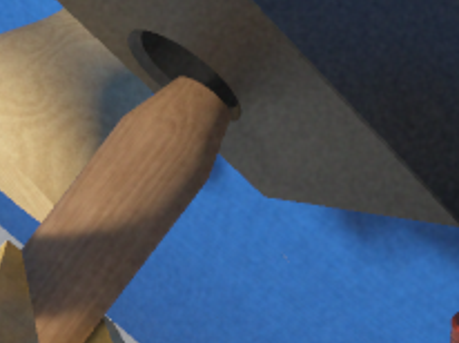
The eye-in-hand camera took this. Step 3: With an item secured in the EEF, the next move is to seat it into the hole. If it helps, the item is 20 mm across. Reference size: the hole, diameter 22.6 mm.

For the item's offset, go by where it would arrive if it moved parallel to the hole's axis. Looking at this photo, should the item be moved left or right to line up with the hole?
It should be moved left.

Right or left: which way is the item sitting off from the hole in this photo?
right
